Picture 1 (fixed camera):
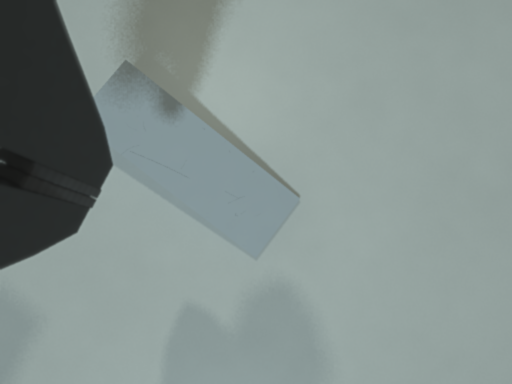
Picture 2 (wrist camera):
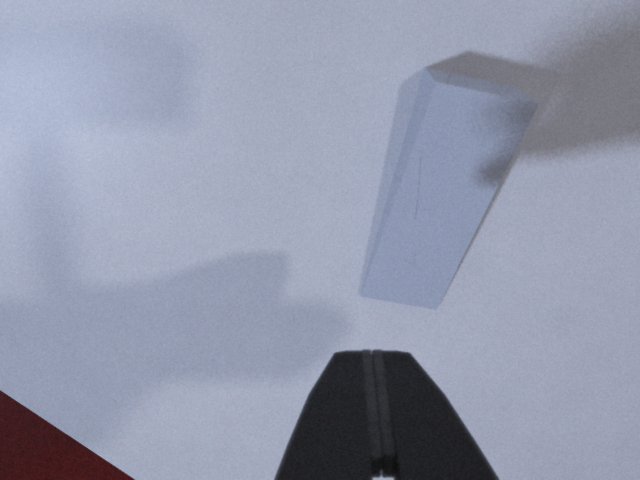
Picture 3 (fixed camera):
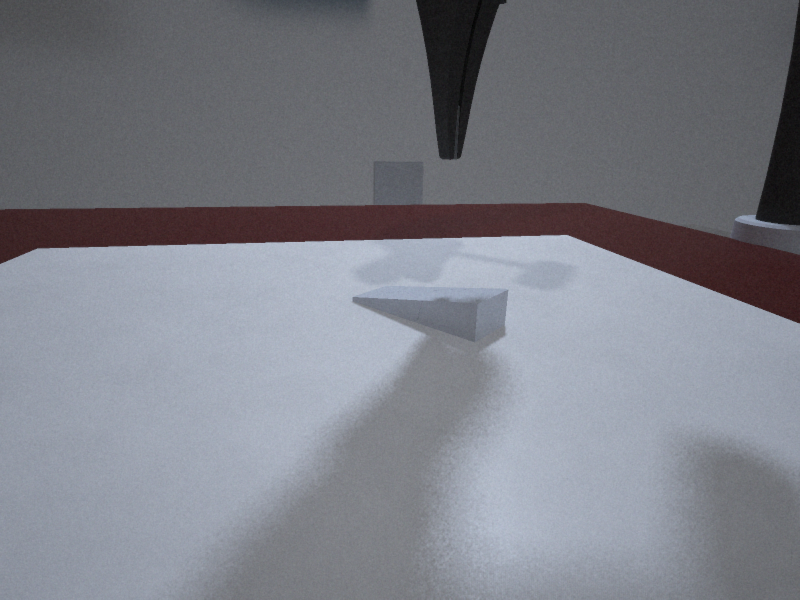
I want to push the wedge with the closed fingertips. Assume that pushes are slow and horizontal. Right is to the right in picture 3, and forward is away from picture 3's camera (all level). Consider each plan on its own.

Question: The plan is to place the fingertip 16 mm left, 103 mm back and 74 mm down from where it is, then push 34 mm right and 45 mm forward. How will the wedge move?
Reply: It slides, and turns counterclockwise by about 20° (seen from above).

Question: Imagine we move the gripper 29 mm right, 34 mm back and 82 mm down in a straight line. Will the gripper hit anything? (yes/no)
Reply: yes
